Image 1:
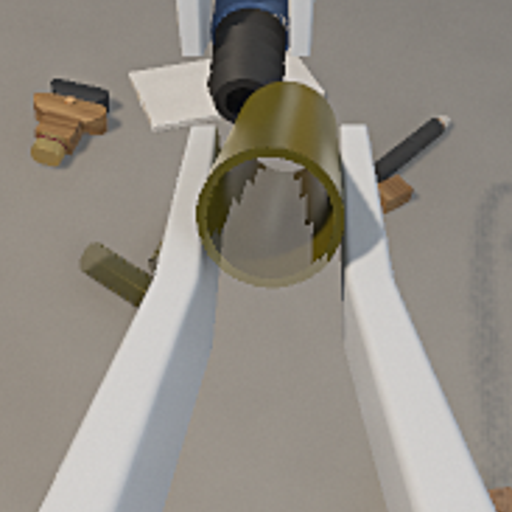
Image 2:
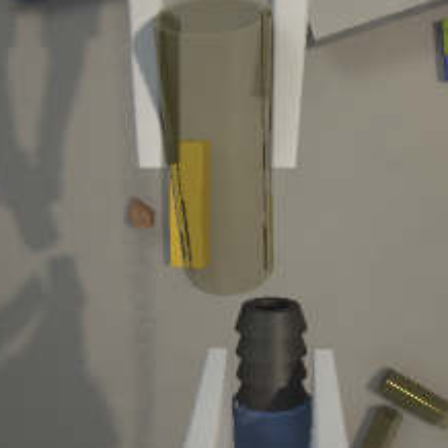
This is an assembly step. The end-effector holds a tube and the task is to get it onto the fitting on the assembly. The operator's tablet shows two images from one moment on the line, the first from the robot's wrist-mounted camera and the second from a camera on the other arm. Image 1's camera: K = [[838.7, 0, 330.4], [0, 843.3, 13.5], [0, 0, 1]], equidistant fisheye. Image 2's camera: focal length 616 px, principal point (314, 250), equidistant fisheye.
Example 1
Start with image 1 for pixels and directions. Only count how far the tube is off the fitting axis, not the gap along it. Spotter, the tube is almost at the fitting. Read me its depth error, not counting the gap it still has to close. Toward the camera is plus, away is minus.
+1.8 mm
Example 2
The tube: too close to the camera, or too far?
Too close
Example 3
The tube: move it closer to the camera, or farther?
Farther
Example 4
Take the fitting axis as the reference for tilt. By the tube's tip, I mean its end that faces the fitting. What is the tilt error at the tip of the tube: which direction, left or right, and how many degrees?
Right, 3°
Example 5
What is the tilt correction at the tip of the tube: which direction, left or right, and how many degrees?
Left, 3°
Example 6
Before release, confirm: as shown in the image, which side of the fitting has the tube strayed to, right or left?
Right
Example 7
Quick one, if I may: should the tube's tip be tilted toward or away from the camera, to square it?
Toward
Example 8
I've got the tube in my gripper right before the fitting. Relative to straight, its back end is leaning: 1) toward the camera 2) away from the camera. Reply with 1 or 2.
1
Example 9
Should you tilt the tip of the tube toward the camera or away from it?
toward
